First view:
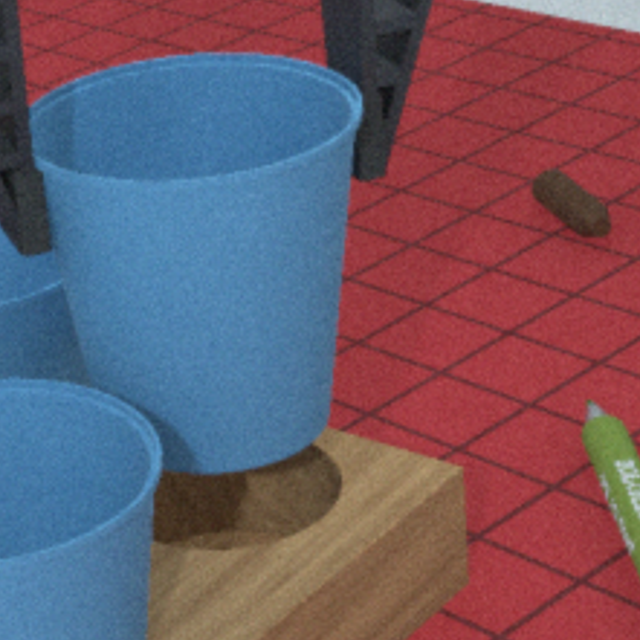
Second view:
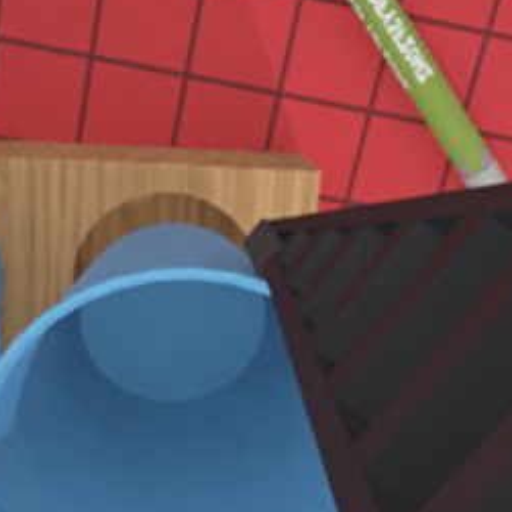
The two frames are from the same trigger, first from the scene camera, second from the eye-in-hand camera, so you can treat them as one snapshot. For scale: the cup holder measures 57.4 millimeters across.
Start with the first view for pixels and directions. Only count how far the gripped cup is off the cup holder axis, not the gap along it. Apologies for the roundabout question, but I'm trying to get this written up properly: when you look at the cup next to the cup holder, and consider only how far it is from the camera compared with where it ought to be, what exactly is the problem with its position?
It's too close to the camera
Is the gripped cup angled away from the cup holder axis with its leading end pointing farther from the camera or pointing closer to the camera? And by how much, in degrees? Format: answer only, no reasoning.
0°
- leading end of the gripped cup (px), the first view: (214, 415)
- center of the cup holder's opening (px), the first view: (221, 485)
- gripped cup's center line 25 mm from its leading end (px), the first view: (206, 322)
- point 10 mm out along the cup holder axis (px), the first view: (218, 449)
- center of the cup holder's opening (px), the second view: (166, 284)
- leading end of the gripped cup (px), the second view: (172, 316)
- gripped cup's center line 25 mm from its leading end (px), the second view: (175, 353)
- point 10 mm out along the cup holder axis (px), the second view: (166, 295)
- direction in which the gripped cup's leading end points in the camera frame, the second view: [-0.03, -0.30, 0.95]
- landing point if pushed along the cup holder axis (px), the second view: (171, 291)
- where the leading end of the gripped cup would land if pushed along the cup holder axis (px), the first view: (222, 491)
